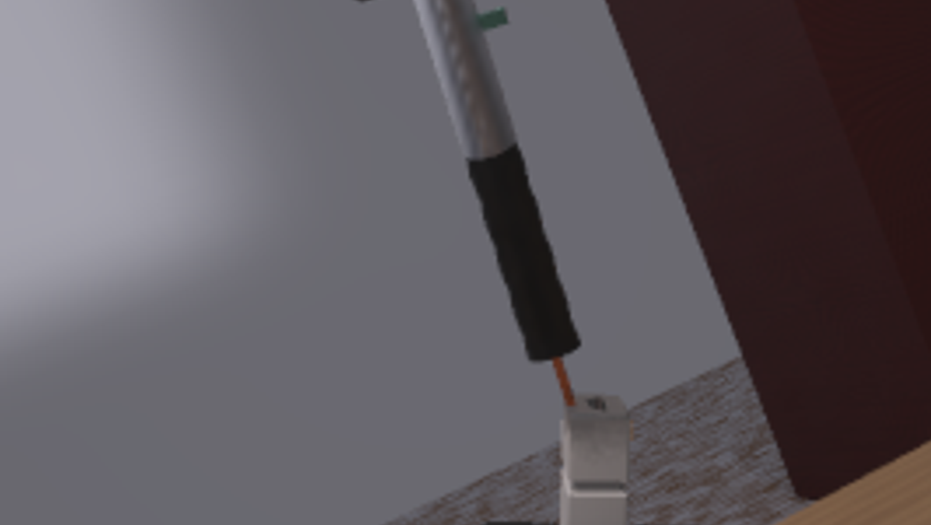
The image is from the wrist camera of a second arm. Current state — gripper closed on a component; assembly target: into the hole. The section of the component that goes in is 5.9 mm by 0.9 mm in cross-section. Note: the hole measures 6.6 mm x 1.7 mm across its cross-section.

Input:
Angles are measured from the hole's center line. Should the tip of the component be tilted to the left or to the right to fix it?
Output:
The tip should be tilted to the left.
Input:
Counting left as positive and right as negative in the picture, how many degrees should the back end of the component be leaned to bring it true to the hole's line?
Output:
-18°
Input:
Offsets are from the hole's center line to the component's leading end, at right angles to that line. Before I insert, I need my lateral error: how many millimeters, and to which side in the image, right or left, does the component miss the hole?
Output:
2.6 mm, left
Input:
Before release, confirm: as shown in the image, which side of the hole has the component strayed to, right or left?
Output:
Left
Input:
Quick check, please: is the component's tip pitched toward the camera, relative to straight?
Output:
No
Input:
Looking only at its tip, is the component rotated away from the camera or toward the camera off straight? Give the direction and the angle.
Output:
Away from the camera, 10°
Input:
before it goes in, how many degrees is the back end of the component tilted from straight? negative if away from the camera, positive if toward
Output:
+10°
